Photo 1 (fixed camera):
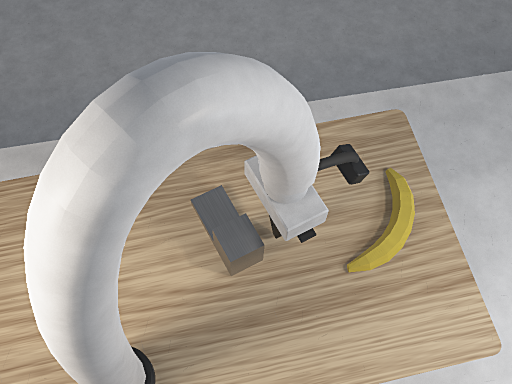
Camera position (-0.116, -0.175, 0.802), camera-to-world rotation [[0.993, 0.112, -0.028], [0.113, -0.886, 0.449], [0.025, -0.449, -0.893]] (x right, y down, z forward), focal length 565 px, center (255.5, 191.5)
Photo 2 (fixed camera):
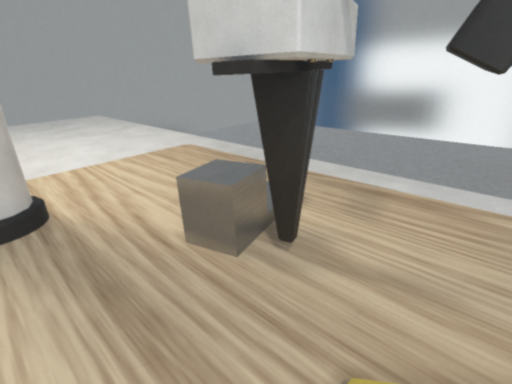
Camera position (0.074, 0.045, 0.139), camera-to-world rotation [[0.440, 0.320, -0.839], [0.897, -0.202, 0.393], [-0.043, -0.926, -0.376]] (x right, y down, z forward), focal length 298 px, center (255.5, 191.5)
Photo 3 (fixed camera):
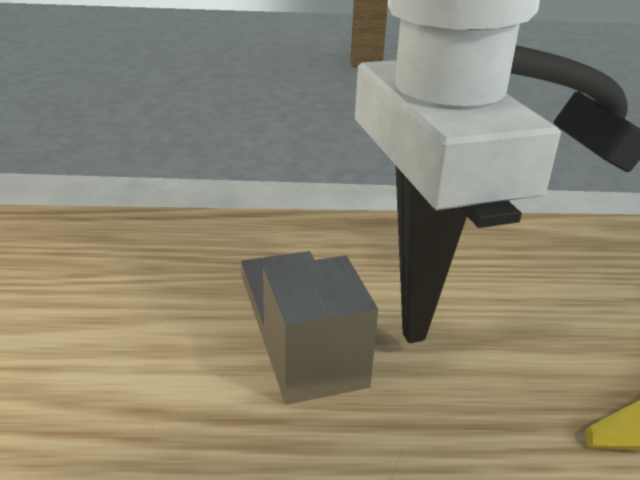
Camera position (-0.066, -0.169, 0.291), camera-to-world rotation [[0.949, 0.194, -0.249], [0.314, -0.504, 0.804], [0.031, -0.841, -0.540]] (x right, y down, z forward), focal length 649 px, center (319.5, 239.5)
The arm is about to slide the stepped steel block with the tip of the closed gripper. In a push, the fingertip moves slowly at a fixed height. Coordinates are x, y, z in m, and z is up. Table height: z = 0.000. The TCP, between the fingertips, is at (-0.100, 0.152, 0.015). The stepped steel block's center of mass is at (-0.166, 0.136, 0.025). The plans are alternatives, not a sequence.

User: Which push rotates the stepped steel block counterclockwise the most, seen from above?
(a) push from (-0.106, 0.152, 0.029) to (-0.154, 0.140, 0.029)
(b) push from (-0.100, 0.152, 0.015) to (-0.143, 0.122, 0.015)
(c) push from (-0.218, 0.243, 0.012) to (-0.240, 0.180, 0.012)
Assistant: (c)

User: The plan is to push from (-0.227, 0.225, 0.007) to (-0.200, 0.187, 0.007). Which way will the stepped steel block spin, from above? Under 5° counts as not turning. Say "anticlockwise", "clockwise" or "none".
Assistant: none

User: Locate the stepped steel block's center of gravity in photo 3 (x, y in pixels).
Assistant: (309, 318)

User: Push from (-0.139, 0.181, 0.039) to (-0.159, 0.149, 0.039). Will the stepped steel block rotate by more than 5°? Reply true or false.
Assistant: false

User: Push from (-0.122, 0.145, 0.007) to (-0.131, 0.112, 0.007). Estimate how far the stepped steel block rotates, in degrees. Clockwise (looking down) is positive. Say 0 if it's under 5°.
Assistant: 20

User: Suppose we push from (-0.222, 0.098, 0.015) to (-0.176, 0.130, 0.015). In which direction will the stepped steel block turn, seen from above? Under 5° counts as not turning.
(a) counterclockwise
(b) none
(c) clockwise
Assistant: b

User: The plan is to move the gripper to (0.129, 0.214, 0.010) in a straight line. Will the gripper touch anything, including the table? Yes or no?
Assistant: Yes

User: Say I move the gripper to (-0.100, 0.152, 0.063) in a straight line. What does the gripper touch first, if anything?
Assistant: Nothing

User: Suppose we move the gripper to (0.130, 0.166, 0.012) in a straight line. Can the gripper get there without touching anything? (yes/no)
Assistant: no

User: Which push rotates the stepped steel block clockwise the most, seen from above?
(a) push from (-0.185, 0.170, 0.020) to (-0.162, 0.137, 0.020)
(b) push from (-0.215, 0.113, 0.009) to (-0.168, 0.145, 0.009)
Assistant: (b)

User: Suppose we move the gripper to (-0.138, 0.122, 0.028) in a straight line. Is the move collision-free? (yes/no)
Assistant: no

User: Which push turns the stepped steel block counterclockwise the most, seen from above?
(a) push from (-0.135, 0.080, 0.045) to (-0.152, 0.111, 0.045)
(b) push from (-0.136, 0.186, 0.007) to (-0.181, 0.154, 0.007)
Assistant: (b)

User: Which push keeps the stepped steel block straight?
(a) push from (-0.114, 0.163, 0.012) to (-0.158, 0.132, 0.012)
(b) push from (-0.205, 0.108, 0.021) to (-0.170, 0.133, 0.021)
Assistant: (b)
